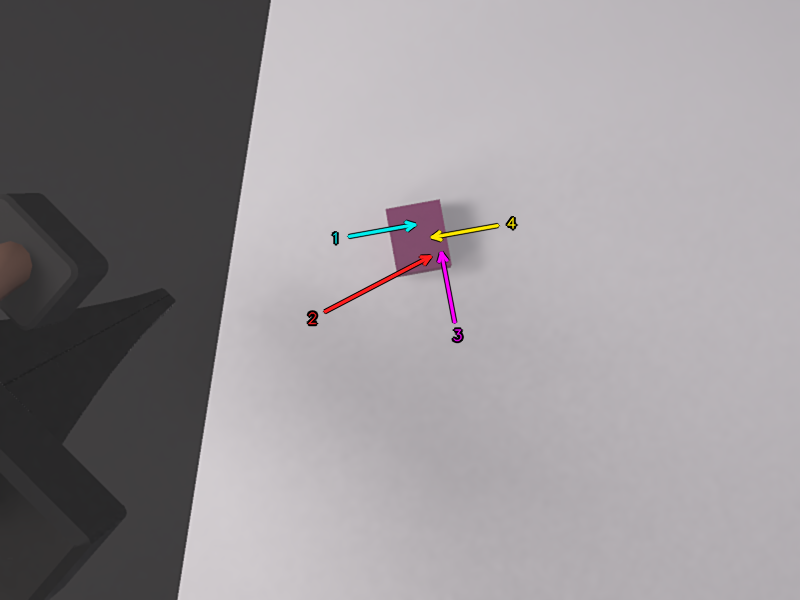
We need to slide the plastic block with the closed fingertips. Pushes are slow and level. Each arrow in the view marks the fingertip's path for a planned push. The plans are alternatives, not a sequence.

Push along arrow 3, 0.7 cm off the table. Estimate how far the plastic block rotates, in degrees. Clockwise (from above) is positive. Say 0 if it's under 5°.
-17

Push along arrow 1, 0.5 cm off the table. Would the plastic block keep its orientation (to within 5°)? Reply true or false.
false
